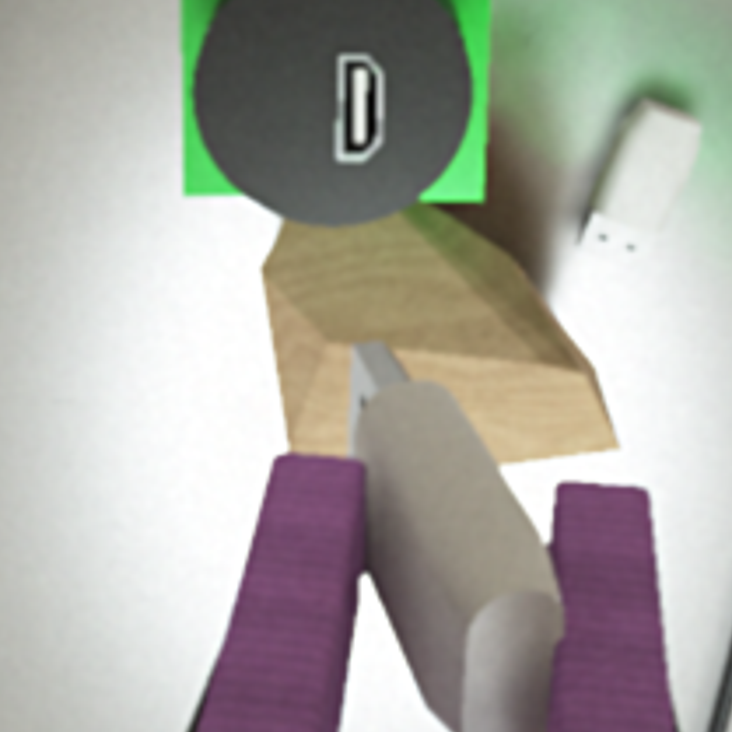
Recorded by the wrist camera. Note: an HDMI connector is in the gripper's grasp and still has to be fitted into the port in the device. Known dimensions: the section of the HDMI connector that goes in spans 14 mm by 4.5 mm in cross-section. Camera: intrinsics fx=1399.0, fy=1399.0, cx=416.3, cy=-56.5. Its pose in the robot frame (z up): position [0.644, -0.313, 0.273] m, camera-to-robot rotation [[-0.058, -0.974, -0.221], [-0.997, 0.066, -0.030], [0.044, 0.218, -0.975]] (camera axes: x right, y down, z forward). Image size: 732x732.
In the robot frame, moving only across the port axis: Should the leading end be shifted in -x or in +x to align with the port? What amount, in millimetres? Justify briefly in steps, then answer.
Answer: Move right ≈ -0.8 mm, along [-0.05, -1.00, 0.00]
Move away from the camera ≈ 0.3 mm, along [-1.00, 0.05, 0.00]
x: -0.8 × -0.05 + 0.3 × -1.0 = -0.3 mm
Final answer: 0.3 mm -x

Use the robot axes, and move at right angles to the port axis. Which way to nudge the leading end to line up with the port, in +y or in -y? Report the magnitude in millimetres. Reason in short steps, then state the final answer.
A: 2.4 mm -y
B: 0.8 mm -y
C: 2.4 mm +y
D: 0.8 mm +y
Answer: Move right ≈ -0.8 mm, along [-0.05, -1.00, 0.00]
Move away from the camera ≈ 0.3 mm, along [-1.00, 0.05, 0.00]
y: -0.8 × -1.0 + 0.3 × 0.05 = 0.8 mm
Final answer: D

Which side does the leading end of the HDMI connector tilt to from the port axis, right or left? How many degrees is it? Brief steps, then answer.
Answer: Leading end at (372, 413)
30 mm back along its center line: (493, 640)
If it were straight, that would be at (378, 657)
The difference has a component of 115.6 px right
At about 14.78 px/mm, that's 115.6 / 14.78 = 7.8 mm
Its tail end leans asin(7.8 / 30) = 15° that way, so its leading end points left
Final answer: 15 deg left

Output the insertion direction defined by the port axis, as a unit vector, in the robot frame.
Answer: [0.00, 0.00, -1.00]

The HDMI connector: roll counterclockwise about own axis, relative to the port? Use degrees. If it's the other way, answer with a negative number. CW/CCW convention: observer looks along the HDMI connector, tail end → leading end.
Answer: -1

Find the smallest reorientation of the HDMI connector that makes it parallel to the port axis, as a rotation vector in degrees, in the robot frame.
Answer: [-15, 1, 0]

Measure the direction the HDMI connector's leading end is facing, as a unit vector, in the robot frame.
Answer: [0.01, 0.26, -0.97]

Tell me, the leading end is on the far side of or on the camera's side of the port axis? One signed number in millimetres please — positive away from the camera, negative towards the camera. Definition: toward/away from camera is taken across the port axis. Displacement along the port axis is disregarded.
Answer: -0.3

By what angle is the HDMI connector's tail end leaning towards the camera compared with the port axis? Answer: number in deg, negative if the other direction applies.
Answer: 0

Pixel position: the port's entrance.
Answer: (360, 107)

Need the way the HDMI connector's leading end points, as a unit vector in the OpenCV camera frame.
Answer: [-0.30, -0.20, 0.93]

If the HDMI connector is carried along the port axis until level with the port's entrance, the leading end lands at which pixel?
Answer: (365, 106)
